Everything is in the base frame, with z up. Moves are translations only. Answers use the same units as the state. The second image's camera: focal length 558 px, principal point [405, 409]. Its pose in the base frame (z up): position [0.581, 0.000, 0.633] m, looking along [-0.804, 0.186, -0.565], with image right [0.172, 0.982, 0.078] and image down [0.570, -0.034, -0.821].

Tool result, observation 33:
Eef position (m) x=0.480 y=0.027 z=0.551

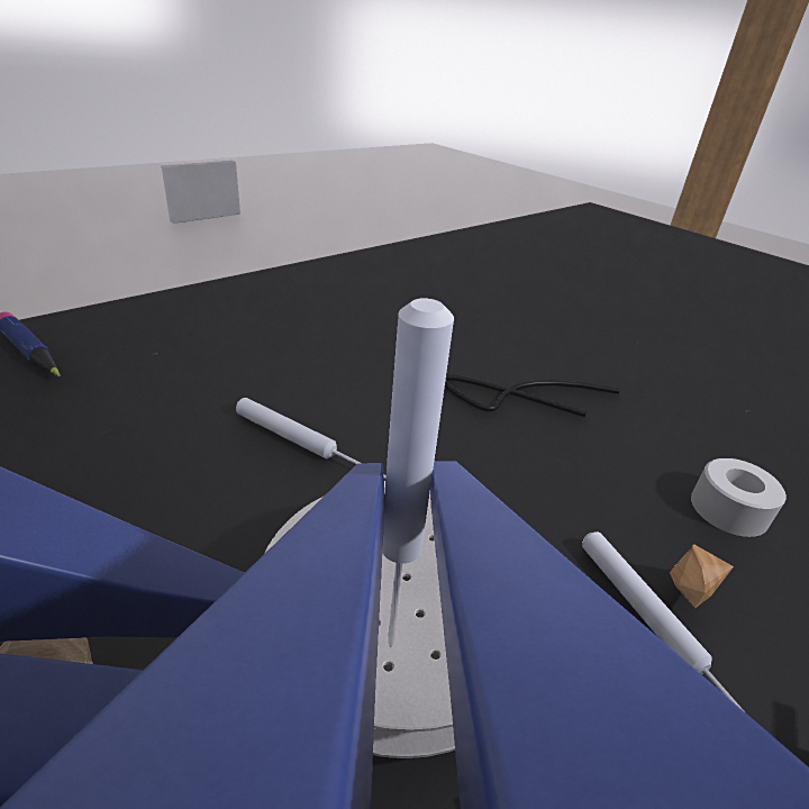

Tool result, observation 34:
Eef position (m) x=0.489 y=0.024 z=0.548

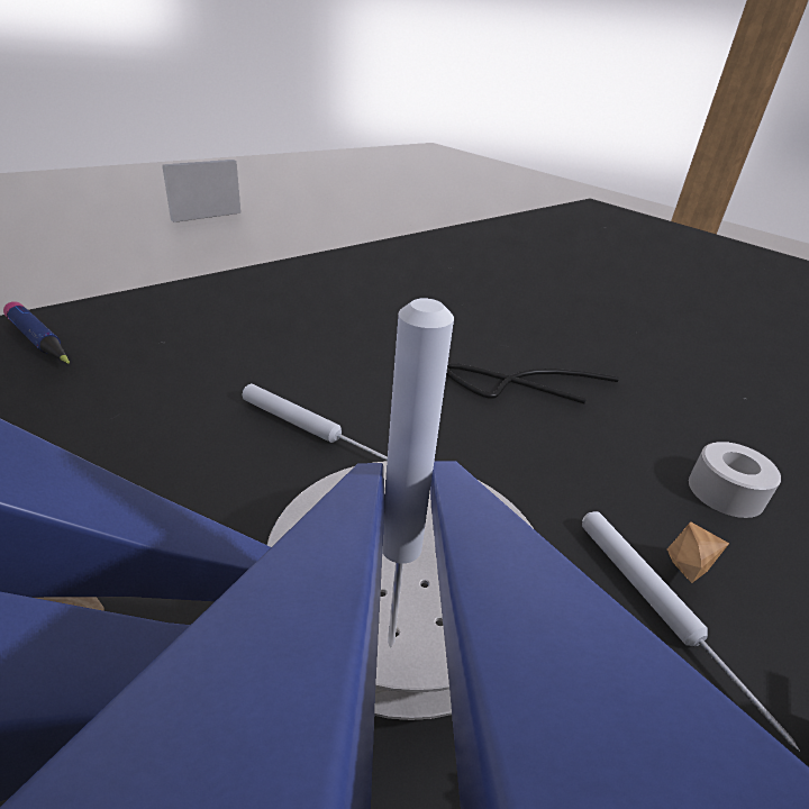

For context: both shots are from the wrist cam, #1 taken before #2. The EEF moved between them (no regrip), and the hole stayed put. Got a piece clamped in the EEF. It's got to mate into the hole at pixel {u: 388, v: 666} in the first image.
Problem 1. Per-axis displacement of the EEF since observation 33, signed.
x=0.009 y=-0.003 z=-0.003
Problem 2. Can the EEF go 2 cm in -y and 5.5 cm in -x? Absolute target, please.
x=0.434 y=0.004 z=0.548
